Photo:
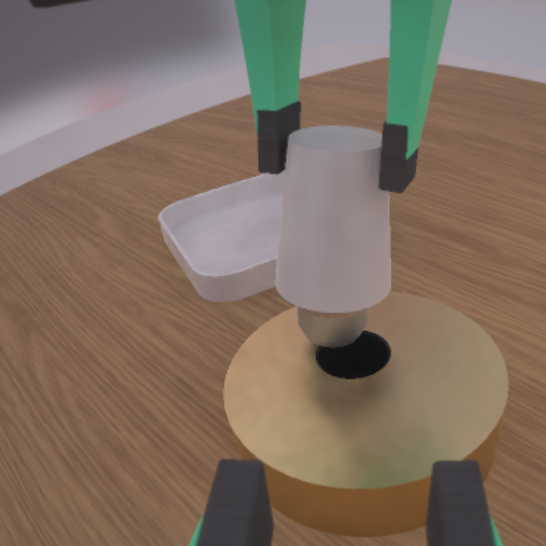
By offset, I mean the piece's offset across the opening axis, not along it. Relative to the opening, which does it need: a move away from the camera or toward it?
toward
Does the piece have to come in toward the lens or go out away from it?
in
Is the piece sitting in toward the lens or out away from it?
out
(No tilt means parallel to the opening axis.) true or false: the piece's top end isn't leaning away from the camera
false
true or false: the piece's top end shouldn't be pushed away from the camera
true
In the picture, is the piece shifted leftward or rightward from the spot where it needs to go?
It's shifted leftward.
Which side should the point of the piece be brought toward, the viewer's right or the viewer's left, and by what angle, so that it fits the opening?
The viewer's right, 6°
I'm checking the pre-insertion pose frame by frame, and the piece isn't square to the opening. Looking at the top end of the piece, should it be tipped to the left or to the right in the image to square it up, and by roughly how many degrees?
To the left, about 6°
